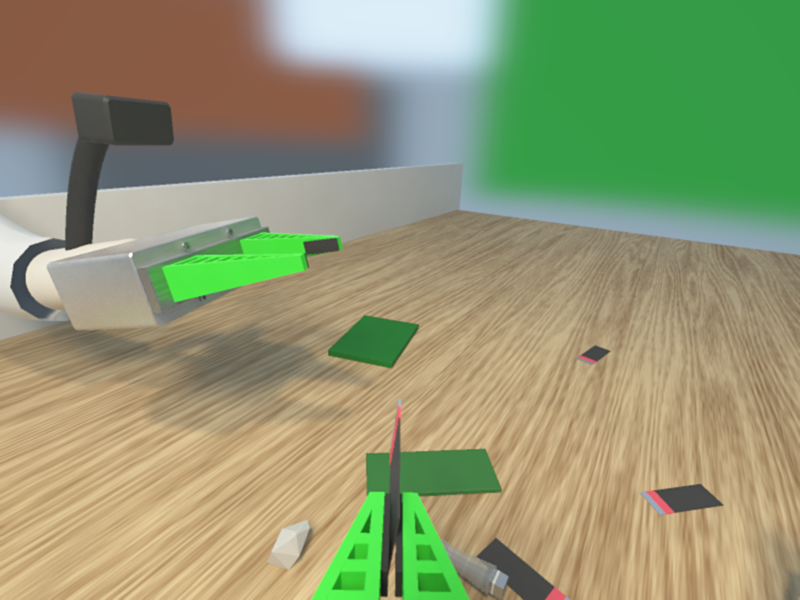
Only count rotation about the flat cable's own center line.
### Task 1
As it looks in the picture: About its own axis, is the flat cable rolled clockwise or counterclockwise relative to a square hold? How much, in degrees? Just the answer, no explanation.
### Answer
Clockwise, 8°
